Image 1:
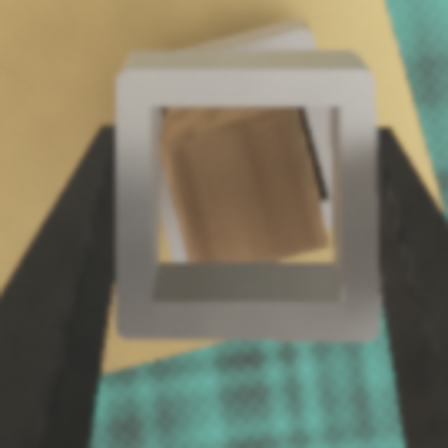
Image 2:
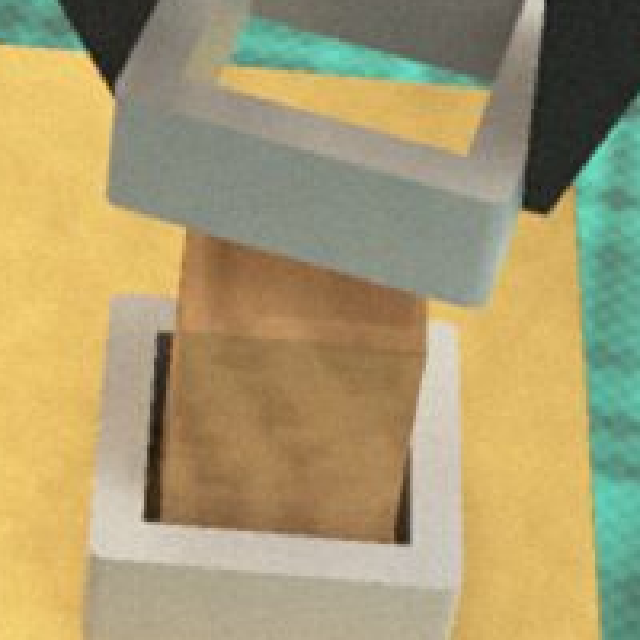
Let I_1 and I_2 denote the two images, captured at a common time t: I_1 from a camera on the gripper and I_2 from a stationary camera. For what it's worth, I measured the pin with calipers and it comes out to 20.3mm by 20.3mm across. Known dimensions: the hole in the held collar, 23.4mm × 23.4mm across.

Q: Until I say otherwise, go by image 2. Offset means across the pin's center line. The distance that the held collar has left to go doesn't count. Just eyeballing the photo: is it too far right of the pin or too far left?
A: It's too far right.
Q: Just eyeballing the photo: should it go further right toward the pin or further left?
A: It should go further left.
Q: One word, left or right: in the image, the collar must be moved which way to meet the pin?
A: left
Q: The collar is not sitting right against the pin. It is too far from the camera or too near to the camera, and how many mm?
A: Too far from the camera, by 5.8 mm.
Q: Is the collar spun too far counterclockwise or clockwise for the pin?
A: Clockwise
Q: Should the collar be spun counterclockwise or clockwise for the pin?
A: Counterclockwise
